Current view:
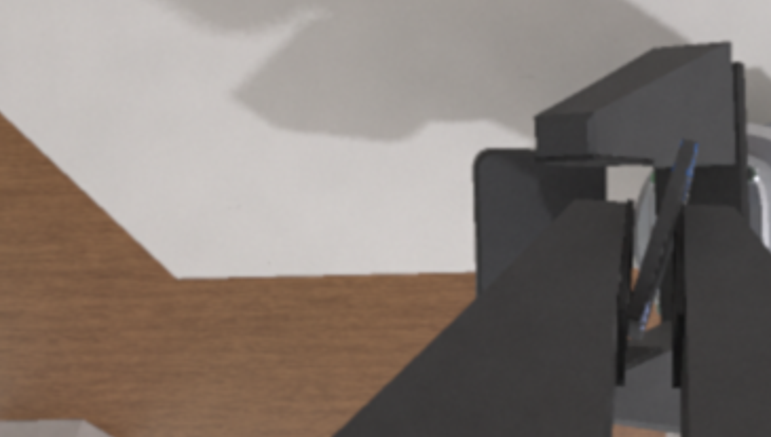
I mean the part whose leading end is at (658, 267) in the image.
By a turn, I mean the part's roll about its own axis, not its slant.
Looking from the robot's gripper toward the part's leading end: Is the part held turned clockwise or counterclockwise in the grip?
Clockwise
